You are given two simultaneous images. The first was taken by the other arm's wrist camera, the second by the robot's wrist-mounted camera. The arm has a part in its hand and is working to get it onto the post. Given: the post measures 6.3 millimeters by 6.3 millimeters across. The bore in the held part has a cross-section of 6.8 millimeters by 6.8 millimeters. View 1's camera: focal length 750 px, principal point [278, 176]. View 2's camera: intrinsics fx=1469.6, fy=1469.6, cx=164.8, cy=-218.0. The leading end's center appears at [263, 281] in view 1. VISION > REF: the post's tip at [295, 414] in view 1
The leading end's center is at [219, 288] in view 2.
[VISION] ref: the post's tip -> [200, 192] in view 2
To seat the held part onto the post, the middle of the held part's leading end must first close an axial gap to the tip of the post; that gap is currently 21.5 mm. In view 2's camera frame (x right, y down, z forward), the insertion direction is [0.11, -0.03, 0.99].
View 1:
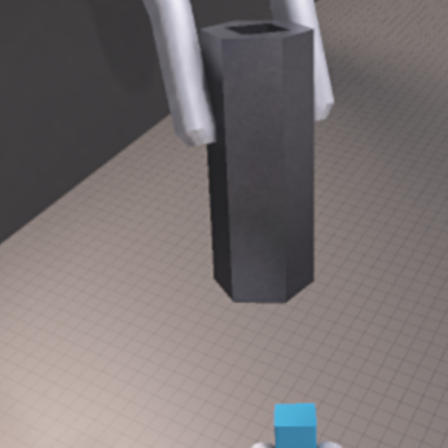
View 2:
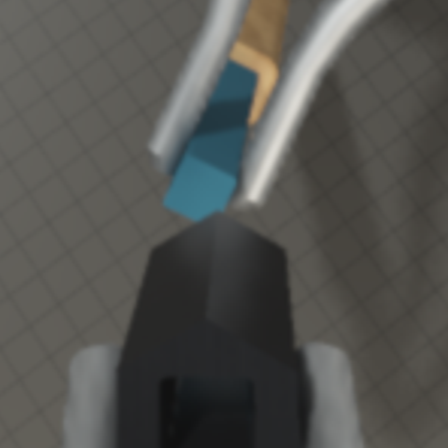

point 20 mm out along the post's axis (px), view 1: [294, 292]
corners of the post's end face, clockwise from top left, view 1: [274, 403], [315, 403], [317, 426], [274, 426]
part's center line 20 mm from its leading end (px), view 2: [213, 352]
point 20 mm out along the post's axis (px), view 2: [181, 255]
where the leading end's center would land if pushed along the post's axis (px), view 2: [234, 215]
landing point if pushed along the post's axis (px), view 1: [266, 412]
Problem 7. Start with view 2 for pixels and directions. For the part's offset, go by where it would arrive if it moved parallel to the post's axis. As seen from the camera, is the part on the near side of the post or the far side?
far
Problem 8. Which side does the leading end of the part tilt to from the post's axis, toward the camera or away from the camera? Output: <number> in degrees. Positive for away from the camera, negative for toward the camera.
6.8
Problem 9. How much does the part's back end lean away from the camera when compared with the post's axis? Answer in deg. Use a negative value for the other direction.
-6.8
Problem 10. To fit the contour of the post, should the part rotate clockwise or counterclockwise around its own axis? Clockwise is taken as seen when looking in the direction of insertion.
clockwise
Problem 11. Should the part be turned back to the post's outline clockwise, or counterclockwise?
clockwise
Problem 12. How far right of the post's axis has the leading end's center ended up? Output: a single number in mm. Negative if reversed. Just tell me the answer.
4
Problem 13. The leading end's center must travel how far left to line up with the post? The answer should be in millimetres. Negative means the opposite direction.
4
